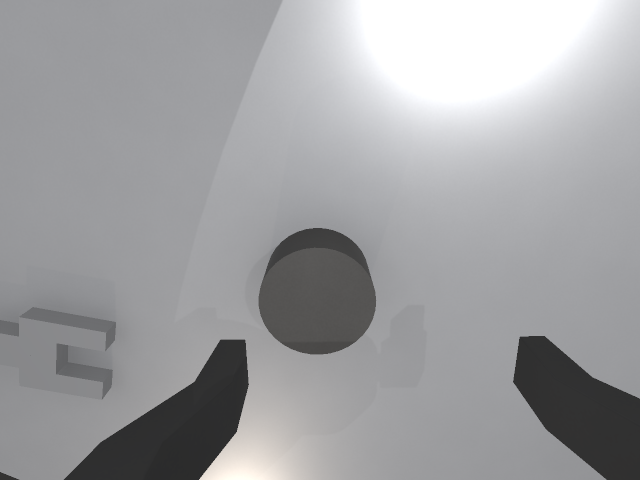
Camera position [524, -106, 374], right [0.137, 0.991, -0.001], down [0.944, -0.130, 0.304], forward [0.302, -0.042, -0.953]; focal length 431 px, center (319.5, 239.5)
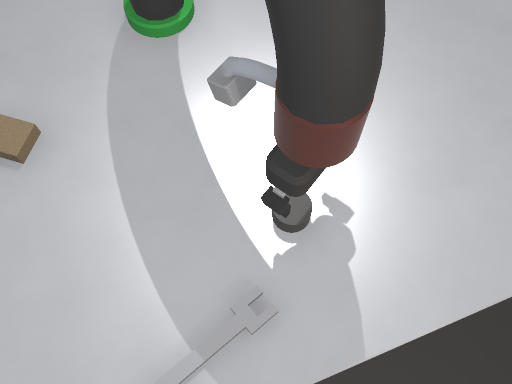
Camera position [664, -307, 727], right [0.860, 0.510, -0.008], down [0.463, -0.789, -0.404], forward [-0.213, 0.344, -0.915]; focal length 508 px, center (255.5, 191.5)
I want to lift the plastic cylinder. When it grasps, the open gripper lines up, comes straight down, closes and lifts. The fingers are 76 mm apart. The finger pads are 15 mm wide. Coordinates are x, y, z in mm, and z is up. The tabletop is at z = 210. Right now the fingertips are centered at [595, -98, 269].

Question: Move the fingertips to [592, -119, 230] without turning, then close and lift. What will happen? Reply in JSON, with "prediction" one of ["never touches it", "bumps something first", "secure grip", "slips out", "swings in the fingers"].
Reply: {"prediction": "secure grip"}

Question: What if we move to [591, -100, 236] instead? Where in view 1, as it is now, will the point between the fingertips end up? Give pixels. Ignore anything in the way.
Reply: [363, 300]

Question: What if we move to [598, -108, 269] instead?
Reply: [348, 374]

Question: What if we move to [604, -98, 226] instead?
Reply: [368, 318]

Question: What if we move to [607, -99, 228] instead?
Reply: [367, 327]

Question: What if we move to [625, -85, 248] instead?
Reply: [421, 396]

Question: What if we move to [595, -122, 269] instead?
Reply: [298, 371]

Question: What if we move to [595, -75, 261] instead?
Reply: [455, 337]
